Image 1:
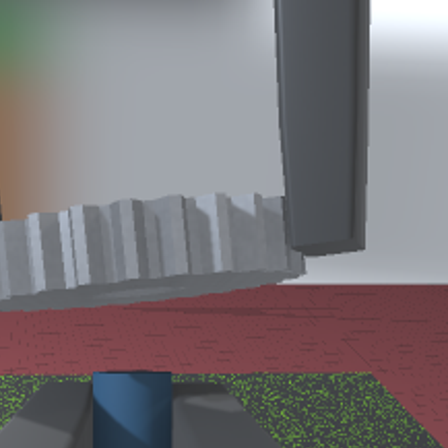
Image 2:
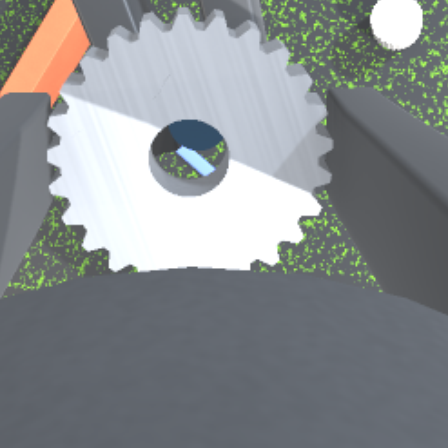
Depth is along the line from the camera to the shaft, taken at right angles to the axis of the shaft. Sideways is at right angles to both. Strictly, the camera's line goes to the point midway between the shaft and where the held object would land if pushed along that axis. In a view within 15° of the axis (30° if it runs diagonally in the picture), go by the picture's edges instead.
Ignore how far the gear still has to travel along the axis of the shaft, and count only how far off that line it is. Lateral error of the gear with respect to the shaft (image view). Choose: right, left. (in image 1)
Right

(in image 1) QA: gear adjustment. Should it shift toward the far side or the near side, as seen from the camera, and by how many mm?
Near side, 1 mm

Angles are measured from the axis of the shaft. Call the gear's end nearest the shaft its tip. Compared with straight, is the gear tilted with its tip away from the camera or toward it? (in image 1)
It's tilted with its tip toward the camera.

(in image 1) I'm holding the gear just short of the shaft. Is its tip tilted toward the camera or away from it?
Toward the camera.

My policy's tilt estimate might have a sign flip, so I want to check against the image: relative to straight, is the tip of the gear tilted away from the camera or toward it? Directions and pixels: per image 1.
The tip is tilted toward the camera.

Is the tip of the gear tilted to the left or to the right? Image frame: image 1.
The tip is tilted to the right.
